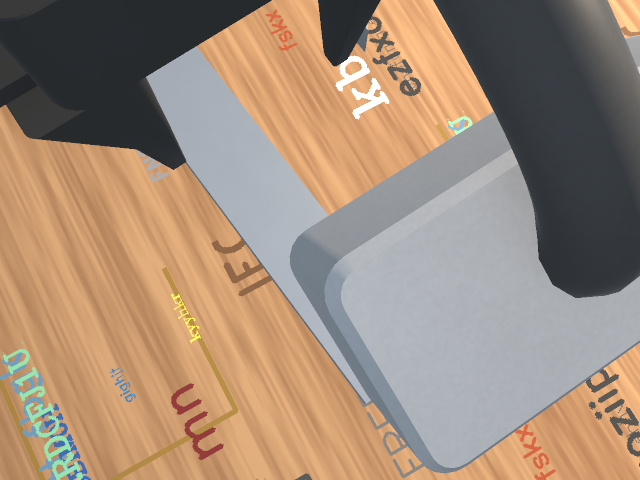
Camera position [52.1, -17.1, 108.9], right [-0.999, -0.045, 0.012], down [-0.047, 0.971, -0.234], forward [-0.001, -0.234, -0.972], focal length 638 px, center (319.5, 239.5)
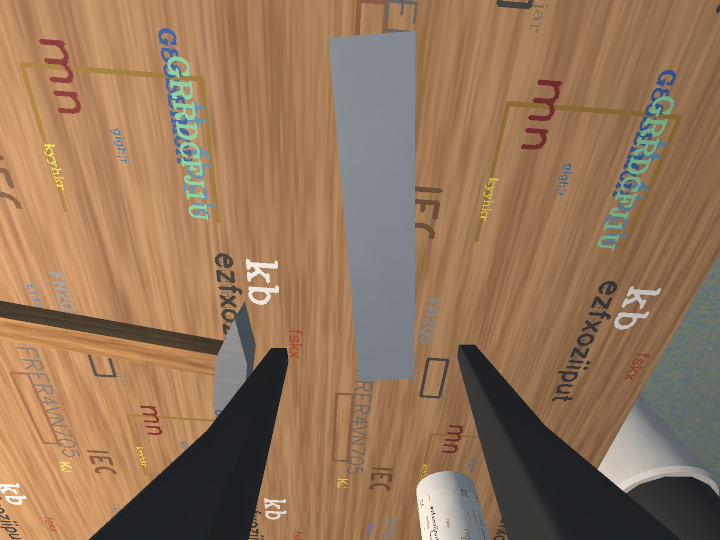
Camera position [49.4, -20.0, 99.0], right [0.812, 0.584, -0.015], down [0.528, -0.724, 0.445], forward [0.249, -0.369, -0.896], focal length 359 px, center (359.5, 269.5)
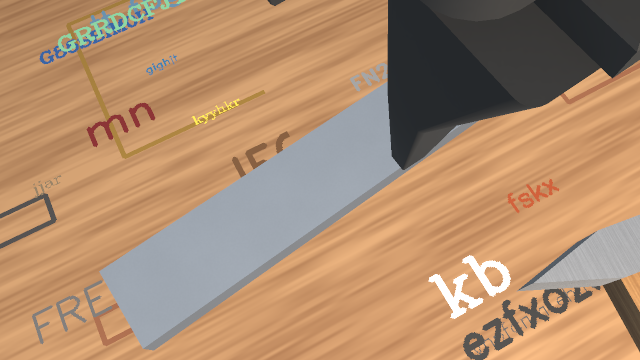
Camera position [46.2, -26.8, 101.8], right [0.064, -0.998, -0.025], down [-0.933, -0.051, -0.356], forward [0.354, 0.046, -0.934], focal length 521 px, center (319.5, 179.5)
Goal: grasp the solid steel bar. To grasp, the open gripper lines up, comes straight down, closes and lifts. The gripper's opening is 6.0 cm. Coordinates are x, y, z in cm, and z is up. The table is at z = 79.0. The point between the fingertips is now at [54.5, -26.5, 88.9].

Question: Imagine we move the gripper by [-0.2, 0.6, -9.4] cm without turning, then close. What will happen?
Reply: It's held firmly, and lifts cleanly.

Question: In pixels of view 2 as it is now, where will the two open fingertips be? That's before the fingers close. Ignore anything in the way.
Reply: [322, 239] and [425, 236]

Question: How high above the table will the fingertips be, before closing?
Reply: 0.5 cm

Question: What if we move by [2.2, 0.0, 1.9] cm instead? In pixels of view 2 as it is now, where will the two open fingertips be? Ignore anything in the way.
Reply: [334, 424] and [522, 421]

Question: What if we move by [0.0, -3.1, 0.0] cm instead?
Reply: [246, 405] and [401, 403]

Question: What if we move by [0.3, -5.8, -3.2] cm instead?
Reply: [244, 390] and [365, 388]

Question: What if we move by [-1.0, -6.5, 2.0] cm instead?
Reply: [163, 490] and [326, 489]

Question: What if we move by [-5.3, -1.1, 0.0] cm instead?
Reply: [131, 300] and [312, 296]

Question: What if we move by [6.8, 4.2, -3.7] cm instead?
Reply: [482, 311] and [618, 308]

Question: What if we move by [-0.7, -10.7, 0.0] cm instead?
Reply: [156, 495] and [285, 494]

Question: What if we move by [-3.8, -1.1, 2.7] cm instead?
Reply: [126, 378] and [345, 375]
